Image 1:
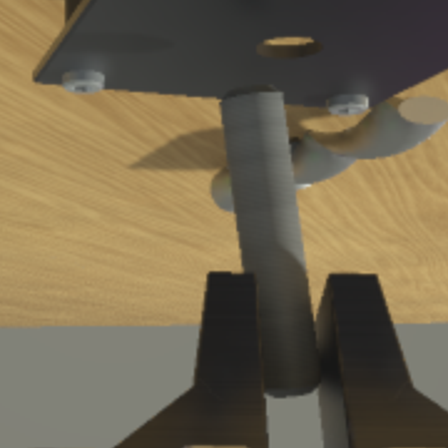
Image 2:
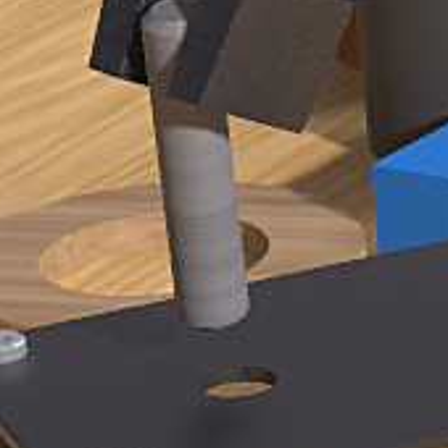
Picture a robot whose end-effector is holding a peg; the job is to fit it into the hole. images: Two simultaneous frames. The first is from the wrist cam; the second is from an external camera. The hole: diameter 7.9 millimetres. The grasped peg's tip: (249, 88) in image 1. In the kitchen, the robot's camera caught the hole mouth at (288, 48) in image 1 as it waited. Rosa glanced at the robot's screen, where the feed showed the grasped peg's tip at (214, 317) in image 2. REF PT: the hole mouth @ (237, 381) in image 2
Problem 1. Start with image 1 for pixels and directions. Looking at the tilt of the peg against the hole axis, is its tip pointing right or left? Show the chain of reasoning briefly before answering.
Tip at (249, 88)
30 mm back along its center line: (285, 349)
If it were straight, that would be at (251, 352)
The difference has a component of 34.3 px right
At about 9.02 px/mm, that's 34.3 / 9.02 = 3.8 mm
Its tail end leans asin(3.8 / 30) = 7° that way, so its tip points left
Final answer: Left
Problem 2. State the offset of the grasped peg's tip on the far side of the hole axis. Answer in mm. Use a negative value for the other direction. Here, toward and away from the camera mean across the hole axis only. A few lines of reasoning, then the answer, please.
Image 1: tip at (249, 88), hole at (288, 48)
Image 2: tip at (214, 317), hole at (237, 381)
Let g be the gap along the axis, d the offset away from image 1's camera, and s the offset to the right in image 1
s ≈ -4.6 mm
In image 1 it looks 4.4 mm out along the axis: 0.95 g + 0.3 d + 0.01 s = 4.4
In image 2 it looks -1.7 mm across the axis (right is positive): -0.74 d + 0.67 s = -1.7
Solving: g = 5.3 mm, d = -1.9 mm
Final answer: -1.9
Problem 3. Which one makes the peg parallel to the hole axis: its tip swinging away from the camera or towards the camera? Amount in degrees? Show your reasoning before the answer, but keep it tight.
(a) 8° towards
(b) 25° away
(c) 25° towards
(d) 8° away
If it were straight, the peg would be seen about 74° from end-on
It's seen about 82° from end-on
Its tail end leans 82 - 74 = 8° away from the camera, so its tip points towards the camera
Final answer: d
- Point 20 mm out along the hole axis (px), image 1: (291, 218)
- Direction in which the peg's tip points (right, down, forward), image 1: [-0.13, -0.99, 0.03]
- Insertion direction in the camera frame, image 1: [0.01, -0.99, 0.14]
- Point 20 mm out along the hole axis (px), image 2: (219, 191)
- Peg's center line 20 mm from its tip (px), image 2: (193, 144)
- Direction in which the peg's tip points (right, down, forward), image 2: [0.12, 0.88, 0.46]
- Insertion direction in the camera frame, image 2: [0.11, 0.95, 0.29]
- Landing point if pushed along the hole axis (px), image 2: (218, 365)
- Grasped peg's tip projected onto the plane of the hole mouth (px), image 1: (248, 45)
